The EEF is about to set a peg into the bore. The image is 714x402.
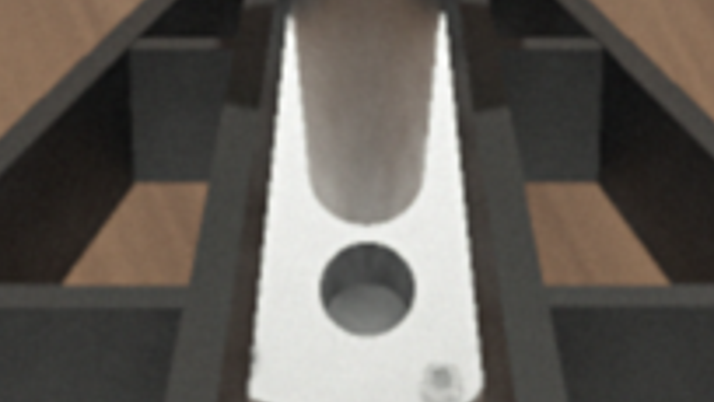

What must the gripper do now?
It's lined up and straight, so guide it straight in.
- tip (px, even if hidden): (366,171)
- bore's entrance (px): (367,288)
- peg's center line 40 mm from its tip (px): (366,7)
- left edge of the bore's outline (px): (318,288)
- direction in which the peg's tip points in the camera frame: [0.00, 0.38, 0.93]
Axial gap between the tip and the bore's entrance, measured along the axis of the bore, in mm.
Hard to tell from nearly end-on: about 34 to 56 mm. A side view would settle it.
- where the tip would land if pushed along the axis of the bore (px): (366,288)
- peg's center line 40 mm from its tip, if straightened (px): (366,5)
